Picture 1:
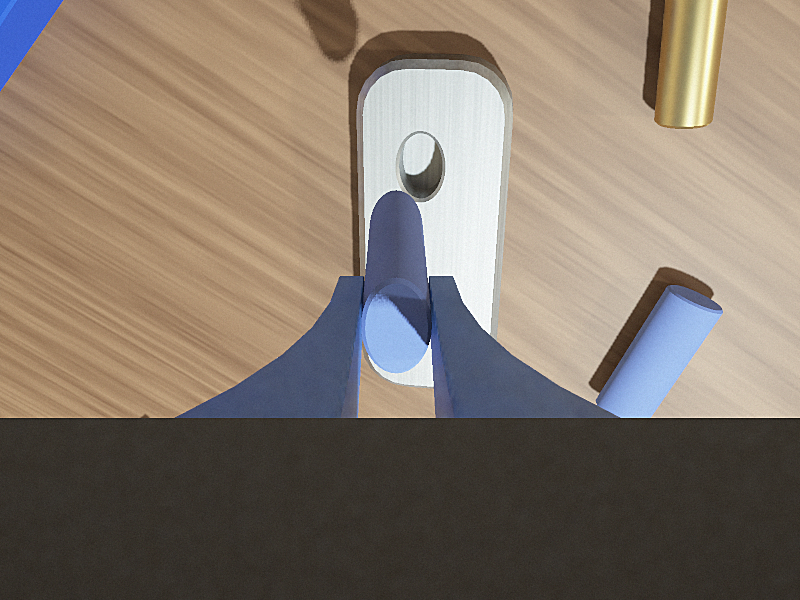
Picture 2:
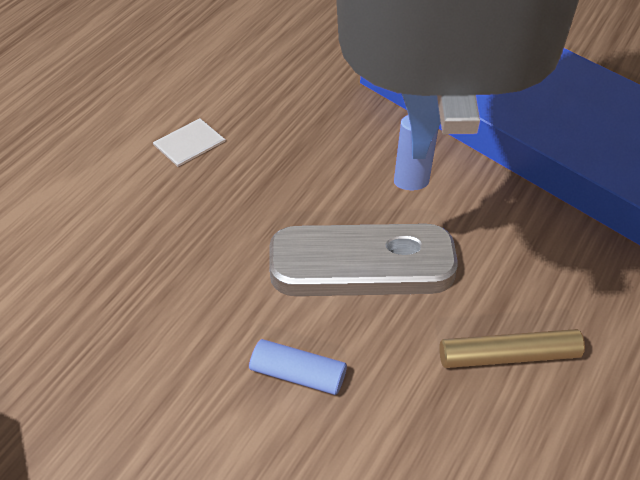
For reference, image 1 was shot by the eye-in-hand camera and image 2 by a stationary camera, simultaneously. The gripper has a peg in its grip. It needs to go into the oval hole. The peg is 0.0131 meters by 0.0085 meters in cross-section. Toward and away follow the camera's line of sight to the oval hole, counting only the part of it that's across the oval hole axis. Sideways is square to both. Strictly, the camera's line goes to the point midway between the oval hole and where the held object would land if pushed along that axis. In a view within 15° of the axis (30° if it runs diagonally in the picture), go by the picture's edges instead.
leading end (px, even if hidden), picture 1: (396, 228)
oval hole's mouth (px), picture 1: (420, 167)
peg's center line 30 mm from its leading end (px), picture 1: (396, 316)
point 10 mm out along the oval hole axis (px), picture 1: (414, 182)
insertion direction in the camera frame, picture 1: [0.14, -0.45, 0.88]
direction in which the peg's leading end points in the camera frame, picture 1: [0.00, -0.46, 0.89]
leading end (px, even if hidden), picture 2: (411, 181)
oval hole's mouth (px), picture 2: (403, 245)
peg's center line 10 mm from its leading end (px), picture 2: (413, 164)
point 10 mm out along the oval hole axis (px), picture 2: (405, 228)
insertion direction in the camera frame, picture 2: [0.00, 0.67, 0.74]
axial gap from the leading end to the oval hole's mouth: 35.0 mm
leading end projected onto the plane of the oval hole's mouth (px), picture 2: (404, 245)
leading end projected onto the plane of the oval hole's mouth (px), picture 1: (420, 167)
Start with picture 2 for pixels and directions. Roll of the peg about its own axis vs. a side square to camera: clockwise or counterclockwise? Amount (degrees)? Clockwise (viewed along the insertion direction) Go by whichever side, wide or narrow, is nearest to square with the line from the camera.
counterclockwise, 12 degrees
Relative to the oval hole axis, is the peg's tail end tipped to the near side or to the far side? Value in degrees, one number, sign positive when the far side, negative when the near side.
-8
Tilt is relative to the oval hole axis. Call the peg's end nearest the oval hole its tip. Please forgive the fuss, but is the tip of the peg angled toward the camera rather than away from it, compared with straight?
No
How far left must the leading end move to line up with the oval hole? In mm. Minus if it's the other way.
0.1
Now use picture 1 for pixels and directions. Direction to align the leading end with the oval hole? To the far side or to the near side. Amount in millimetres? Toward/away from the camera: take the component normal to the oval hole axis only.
far side, 0.1 mm
